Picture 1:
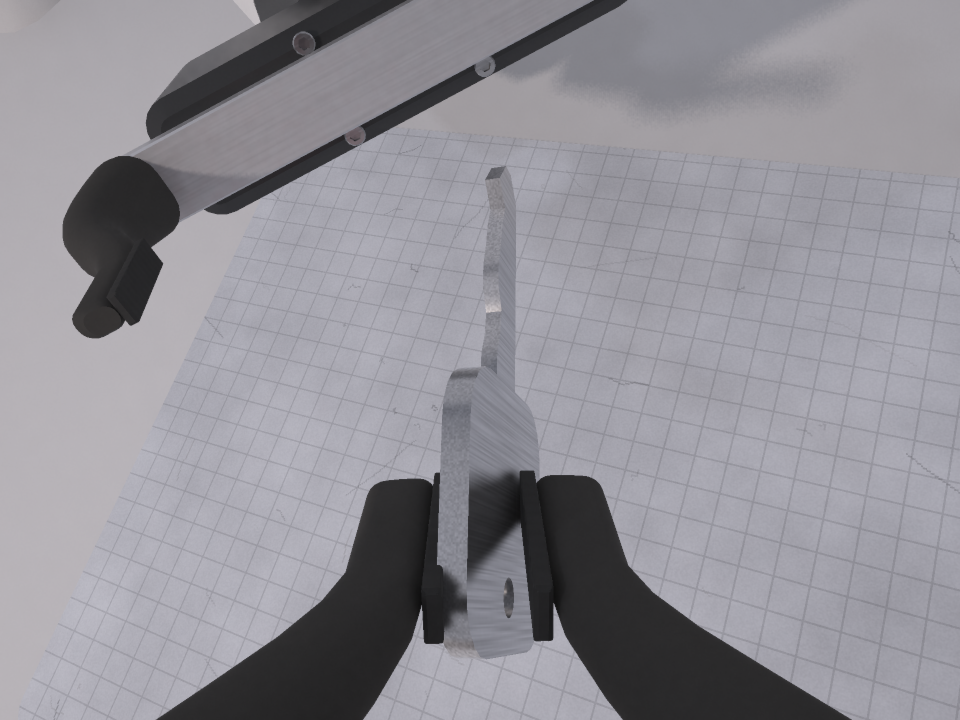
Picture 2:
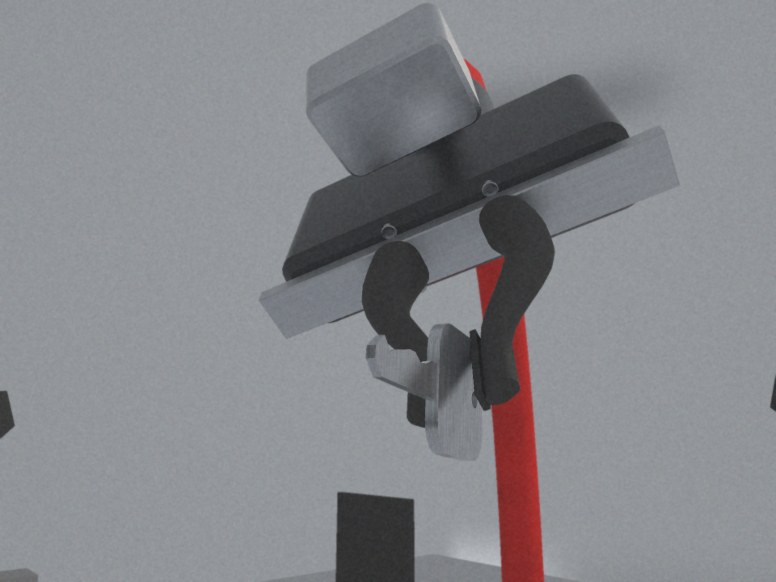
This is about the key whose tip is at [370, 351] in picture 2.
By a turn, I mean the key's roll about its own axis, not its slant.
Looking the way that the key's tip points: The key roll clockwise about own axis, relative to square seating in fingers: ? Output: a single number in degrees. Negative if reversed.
-17
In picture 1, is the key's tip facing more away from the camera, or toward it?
away
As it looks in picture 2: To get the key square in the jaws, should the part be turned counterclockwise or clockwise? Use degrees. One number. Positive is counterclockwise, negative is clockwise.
17
